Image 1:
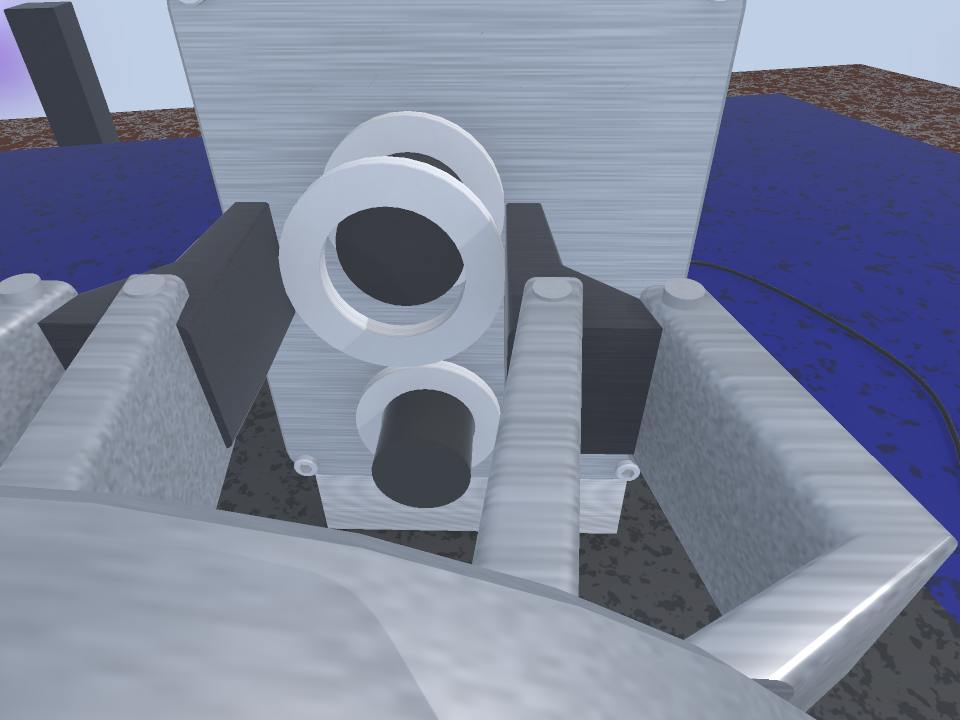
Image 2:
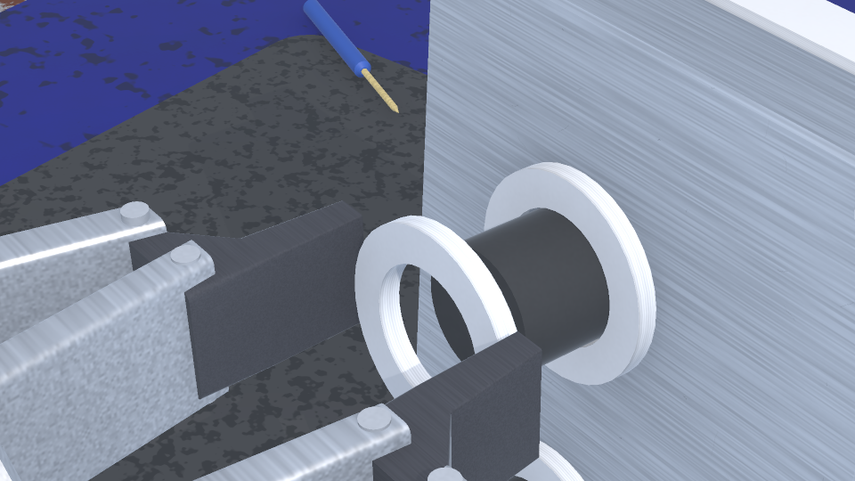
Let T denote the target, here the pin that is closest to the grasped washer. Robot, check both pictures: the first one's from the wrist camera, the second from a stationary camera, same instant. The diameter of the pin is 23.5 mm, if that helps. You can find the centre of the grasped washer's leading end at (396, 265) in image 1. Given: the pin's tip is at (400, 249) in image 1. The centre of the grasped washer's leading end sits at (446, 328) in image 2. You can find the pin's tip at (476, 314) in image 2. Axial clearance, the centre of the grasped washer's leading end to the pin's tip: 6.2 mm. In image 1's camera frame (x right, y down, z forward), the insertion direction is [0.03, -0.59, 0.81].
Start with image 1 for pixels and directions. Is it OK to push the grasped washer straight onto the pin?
Yes. It's lined up and straight, so guide it straight on.
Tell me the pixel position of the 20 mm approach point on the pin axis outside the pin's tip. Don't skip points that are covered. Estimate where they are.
(383, 306)
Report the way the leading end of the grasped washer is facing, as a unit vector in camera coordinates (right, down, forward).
[0.03, -0.59, 0.81]
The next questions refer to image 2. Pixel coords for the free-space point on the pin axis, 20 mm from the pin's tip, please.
(375, 360)
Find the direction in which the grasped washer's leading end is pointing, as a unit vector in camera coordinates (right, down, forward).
[0.78, -0.33, 0.53]
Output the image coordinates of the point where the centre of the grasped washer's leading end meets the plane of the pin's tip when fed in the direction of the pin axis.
(476, 314)
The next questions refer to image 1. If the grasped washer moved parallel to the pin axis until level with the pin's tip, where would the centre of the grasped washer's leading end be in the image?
(400, 249)
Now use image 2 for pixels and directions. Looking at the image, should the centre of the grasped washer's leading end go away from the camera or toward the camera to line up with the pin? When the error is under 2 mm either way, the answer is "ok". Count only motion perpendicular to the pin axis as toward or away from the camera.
ok
